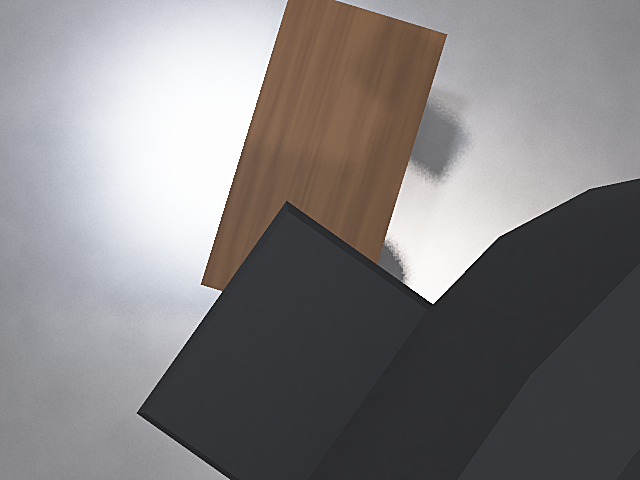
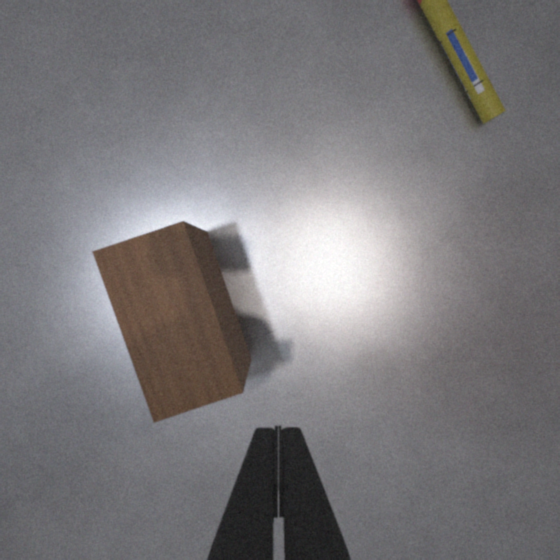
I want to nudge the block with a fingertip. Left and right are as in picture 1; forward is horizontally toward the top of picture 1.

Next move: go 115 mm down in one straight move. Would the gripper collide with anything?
No
